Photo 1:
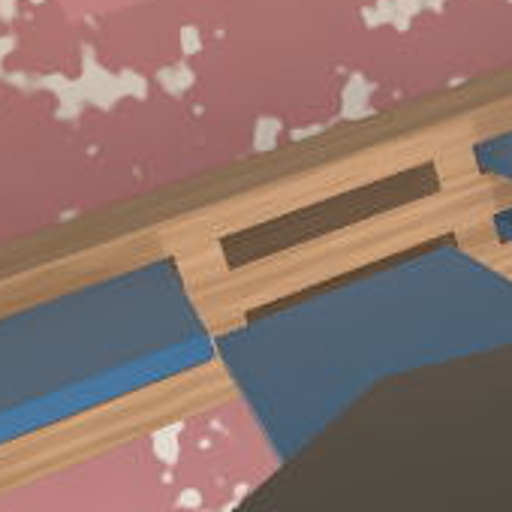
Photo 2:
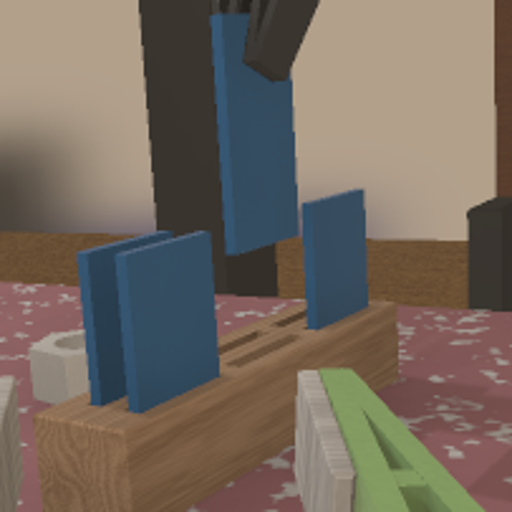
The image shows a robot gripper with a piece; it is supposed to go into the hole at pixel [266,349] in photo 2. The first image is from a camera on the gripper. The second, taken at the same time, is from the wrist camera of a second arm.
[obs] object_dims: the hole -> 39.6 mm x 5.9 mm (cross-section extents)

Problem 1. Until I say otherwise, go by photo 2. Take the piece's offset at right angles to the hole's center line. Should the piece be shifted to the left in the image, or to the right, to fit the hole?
It should be shifted to the left.

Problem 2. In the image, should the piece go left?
Yes

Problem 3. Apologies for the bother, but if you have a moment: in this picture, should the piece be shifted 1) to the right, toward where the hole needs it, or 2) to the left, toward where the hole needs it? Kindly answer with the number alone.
2

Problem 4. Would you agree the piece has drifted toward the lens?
No
